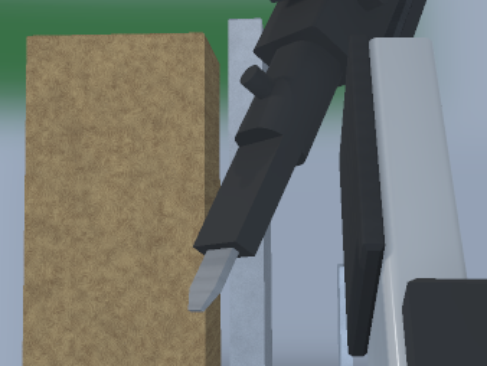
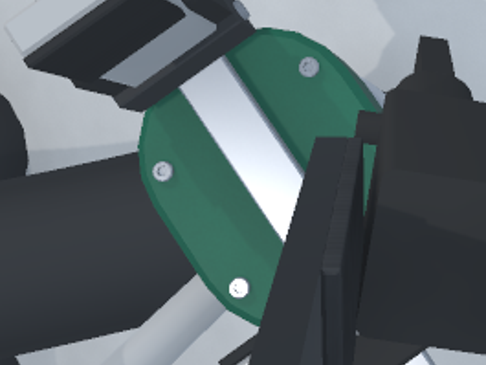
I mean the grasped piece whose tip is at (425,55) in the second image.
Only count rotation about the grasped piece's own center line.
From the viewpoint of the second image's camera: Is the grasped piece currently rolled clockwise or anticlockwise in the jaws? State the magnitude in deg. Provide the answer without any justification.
clockwise, 10 deg

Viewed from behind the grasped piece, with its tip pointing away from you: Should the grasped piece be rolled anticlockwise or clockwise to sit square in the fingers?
anticlockwise

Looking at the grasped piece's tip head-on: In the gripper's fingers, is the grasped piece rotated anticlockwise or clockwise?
anticlockwise
